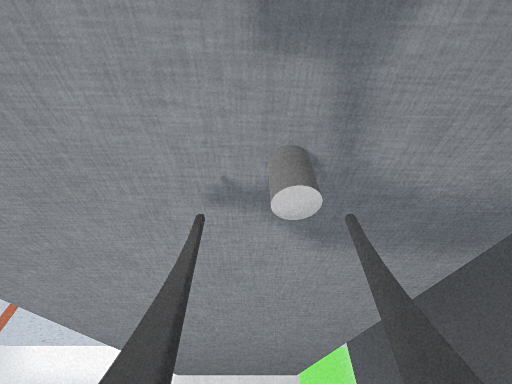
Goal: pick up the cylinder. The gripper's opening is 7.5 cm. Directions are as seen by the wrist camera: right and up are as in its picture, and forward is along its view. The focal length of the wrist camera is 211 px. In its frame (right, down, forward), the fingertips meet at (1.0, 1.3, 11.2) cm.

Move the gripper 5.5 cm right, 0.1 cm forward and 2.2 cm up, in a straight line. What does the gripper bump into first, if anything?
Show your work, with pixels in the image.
Path of the gripper's tip: (275, 216) to (377, 176)
Height above the table: 3.8 cm to 2.2 cm
After 3.9 cm, a finger hits the cylinder at (271, 204).
Answer: The cylinder
